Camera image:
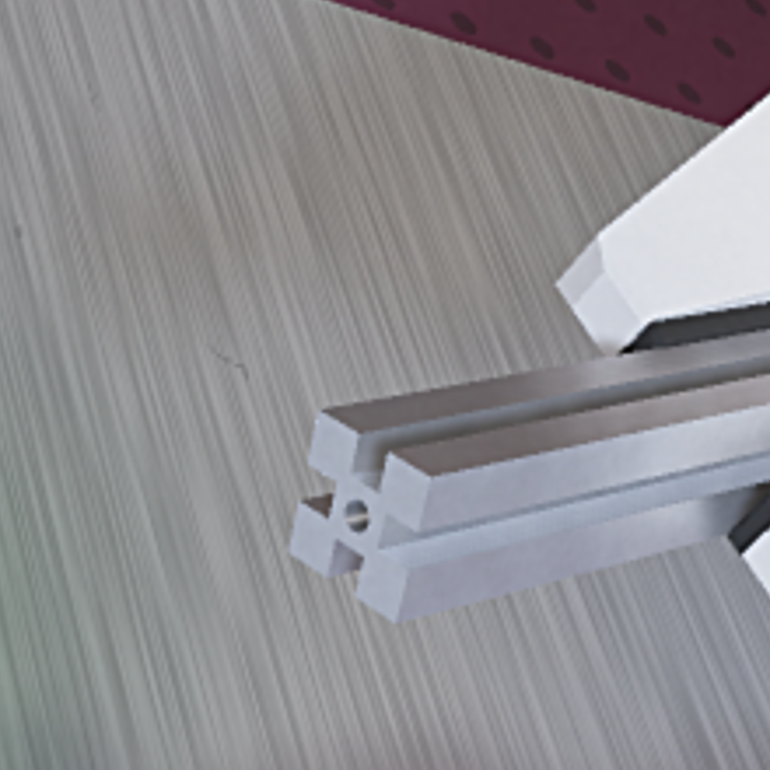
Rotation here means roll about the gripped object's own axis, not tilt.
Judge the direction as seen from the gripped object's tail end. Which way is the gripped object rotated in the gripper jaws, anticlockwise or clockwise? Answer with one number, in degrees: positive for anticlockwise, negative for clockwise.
-28

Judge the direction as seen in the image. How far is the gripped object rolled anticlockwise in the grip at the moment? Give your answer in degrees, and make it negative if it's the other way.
+28

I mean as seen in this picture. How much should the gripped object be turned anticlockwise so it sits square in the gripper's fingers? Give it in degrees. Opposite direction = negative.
-28
